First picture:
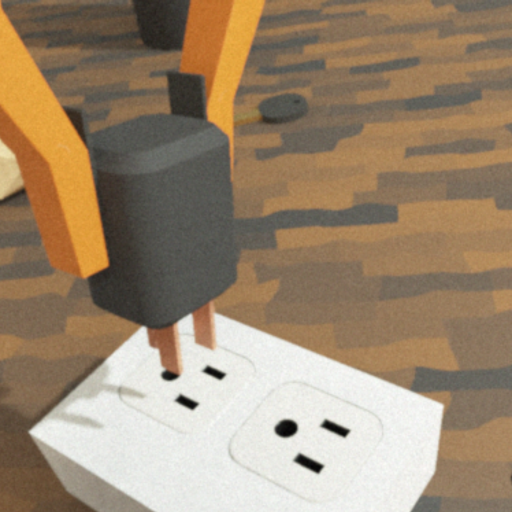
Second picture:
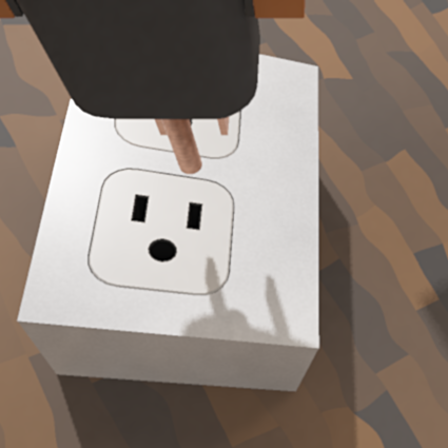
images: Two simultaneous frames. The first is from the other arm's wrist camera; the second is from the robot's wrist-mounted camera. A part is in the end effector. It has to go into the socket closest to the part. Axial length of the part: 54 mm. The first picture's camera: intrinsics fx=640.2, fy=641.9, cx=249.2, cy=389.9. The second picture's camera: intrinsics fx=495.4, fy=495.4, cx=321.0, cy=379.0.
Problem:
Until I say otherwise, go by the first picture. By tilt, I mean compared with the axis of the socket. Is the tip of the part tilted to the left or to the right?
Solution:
The tip is tilted to the left.
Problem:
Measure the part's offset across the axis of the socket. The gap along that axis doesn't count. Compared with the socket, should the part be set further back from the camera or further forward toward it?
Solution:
Further back
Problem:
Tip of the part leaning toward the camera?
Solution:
Yes
